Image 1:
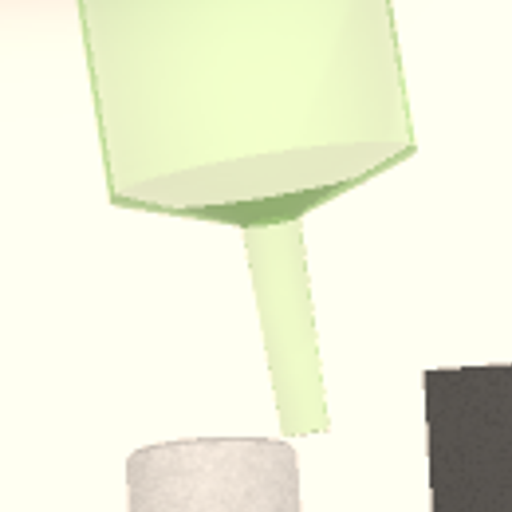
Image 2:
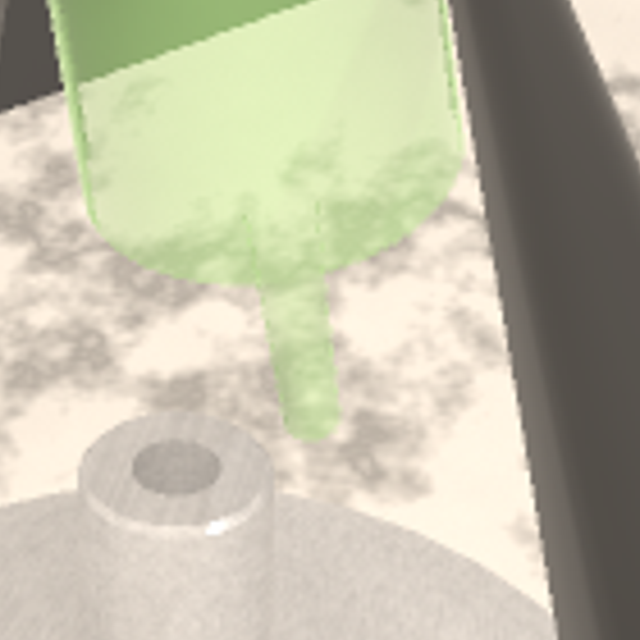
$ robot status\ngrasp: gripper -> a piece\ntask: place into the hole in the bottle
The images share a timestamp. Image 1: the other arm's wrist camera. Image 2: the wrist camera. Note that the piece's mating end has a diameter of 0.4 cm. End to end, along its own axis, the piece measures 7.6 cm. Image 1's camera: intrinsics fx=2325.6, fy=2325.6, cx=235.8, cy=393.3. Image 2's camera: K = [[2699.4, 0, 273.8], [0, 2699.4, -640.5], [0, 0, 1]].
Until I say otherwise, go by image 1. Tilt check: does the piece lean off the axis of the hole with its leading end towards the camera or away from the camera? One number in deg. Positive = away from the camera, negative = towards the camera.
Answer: 8.3
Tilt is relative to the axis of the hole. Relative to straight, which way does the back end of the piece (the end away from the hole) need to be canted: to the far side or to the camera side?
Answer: Far side
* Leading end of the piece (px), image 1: (305, 433)
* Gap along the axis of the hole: 1.6 mm
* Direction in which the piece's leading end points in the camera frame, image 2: [0.13, 0.94, 0.32]
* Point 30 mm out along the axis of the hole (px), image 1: (187, 7)
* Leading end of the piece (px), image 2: (312, 420)
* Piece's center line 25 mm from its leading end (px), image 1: (244, 64)
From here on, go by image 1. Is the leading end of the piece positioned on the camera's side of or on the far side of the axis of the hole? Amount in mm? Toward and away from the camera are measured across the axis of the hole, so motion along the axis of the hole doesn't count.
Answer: Far side, 4.8 mm
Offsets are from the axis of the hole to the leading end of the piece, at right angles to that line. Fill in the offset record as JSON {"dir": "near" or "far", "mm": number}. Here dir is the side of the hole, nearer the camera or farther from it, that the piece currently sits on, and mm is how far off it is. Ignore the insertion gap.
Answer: {"dir": "far", "mm": 4.8}
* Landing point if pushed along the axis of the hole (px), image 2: (311, 446)
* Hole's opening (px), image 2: (176, 467)
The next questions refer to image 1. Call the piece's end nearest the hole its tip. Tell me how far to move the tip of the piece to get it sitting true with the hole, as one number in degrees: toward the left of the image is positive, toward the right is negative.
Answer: 6.1°
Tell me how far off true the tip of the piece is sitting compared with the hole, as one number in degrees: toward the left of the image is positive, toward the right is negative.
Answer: -6.1°
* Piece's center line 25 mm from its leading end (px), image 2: (254, 38)
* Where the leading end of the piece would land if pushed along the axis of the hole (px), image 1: (307, 457)
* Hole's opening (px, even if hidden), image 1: (211, 451)
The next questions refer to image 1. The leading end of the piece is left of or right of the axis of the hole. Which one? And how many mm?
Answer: Right, 6.2 mm
